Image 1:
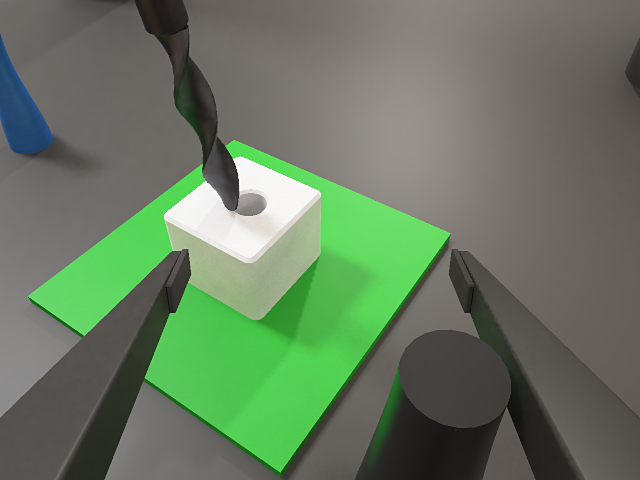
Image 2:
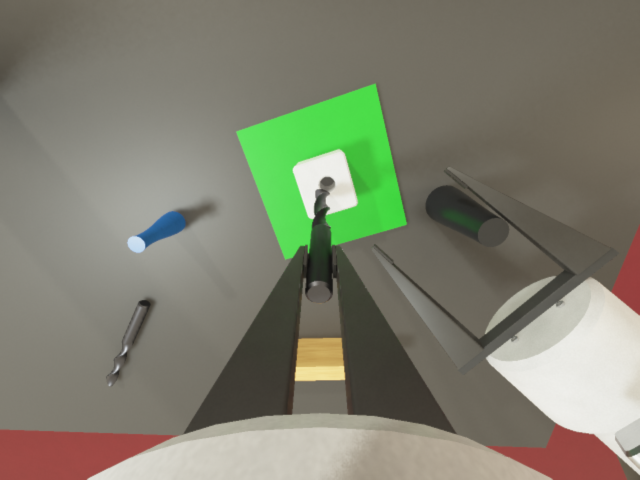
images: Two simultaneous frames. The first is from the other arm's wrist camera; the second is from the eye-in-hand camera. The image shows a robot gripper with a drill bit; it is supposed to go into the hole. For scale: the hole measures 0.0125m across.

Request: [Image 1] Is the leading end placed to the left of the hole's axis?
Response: Yes
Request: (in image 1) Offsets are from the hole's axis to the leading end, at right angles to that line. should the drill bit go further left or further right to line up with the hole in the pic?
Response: further right
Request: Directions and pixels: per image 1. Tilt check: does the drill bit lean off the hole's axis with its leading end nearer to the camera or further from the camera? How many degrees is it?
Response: Further, 4 degrees
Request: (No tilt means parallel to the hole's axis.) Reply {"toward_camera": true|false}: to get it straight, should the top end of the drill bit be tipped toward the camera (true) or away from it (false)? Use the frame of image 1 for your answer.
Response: {"toward_camera": false}
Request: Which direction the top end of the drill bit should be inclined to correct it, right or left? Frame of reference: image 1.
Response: It should be inclined to the right.
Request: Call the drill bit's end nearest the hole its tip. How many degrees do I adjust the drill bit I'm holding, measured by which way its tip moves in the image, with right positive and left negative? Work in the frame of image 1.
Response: -8°
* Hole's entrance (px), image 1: [249, 202]
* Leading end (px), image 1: [229, 200]
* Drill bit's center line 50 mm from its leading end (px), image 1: [187, 82]
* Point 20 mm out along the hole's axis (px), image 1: [244, 157]
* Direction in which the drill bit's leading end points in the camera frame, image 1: [0.12, 0.62, 0.77]
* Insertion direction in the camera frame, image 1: [-0.01, 0.70, 0.72]
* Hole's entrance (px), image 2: [327, 184]
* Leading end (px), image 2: [322, 192]
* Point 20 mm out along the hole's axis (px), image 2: [327, 189]
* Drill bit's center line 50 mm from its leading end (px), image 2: [321, 219]
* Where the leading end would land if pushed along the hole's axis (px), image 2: [322, 192]
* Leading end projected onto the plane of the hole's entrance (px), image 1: [230, 203]
